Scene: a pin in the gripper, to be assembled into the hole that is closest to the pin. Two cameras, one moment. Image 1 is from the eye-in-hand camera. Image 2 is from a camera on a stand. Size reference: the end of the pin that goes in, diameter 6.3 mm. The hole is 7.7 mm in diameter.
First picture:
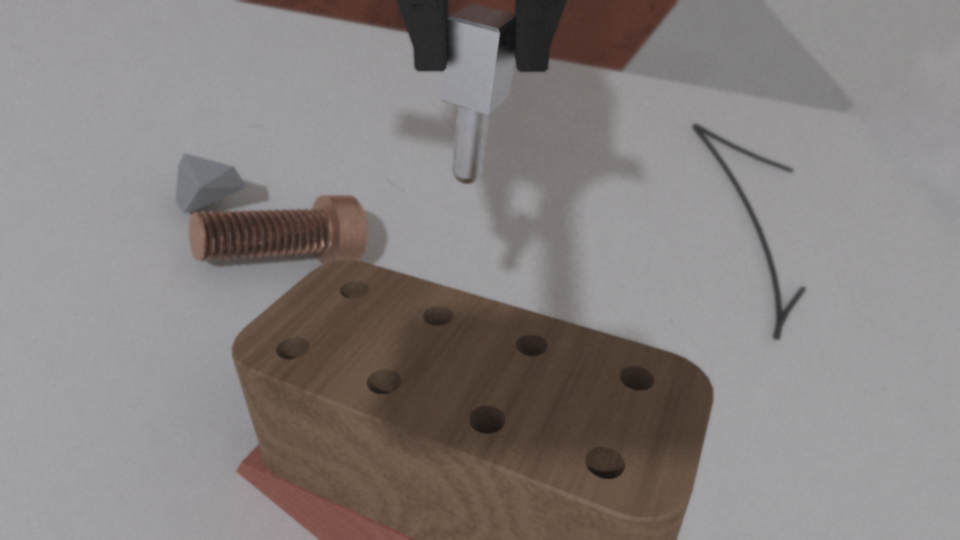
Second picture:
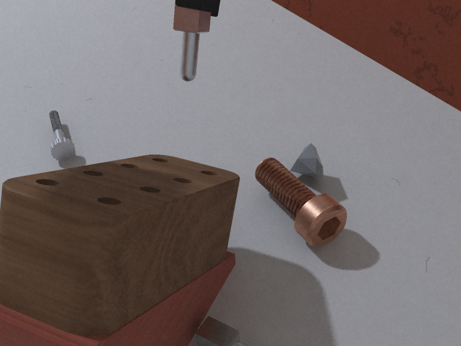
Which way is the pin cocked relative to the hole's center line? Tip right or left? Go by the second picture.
Right

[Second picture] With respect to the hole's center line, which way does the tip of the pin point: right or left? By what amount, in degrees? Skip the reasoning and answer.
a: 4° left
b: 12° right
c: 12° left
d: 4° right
d

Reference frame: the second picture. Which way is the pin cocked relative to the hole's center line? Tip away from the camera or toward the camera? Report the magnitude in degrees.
6° away

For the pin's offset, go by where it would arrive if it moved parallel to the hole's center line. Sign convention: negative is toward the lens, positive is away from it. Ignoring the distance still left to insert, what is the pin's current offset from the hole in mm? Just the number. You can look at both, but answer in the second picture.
-7.3

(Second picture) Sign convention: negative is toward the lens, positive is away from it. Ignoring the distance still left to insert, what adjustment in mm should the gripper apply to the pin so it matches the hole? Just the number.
7.3
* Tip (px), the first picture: x=465, y=181
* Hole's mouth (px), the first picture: x=438, y=315
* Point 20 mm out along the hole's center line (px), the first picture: x=435, y=249
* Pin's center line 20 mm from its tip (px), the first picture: x=476, y=91
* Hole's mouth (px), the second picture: x=182, y=180
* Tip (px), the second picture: x=187, y=81
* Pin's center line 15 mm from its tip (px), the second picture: x=190, y=40
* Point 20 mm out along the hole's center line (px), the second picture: x=190, y=132
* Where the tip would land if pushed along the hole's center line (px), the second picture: x=171, y=182
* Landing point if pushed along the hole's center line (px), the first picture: x=467, y=326

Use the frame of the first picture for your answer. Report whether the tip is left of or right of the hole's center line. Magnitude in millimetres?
7.2 mm right

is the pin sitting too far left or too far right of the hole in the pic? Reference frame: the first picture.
too far right
